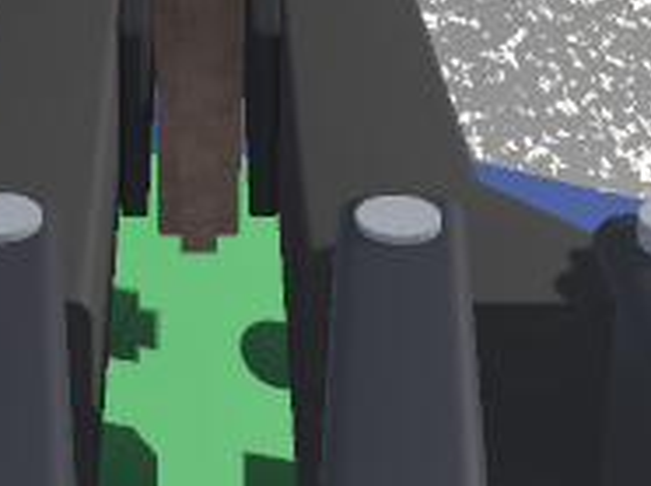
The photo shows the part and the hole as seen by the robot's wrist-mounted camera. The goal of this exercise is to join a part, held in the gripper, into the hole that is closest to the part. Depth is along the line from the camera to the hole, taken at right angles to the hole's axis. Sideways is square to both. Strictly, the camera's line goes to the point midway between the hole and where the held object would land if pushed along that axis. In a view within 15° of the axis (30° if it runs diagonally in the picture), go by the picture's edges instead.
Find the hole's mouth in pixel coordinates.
(116, 321)

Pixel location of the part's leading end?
(198, 221)

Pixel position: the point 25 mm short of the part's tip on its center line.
(199, 34)

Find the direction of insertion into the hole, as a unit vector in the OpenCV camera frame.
[-0.35, 0.63, 0.69]

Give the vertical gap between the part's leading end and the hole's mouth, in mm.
23 mm

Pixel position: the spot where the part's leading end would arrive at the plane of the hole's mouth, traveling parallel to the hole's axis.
(115, 358)

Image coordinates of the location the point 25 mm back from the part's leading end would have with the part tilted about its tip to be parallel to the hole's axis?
(305, 45)

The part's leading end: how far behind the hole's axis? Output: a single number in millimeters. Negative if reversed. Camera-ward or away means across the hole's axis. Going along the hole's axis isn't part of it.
-4

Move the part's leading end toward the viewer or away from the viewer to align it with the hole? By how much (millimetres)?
Away, 4 mm

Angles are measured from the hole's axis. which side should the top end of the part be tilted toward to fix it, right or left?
right

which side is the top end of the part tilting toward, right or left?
left

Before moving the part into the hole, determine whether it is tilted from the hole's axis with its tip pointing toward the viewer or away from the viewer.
Away

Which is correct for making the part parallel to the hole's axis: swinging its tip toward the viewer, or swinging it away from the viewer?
Toward
